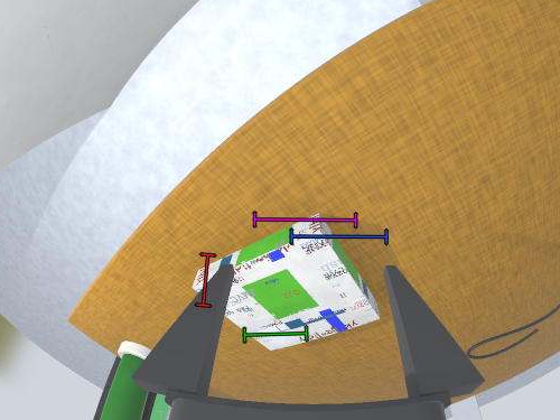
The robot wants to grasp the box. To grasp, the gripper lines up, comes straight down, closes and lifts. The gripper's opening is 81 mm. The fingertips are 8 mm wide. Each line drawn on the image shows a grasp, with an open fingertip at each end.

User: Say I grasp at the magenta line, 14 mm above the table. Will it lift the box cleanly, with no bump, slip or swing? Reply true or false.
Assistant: false
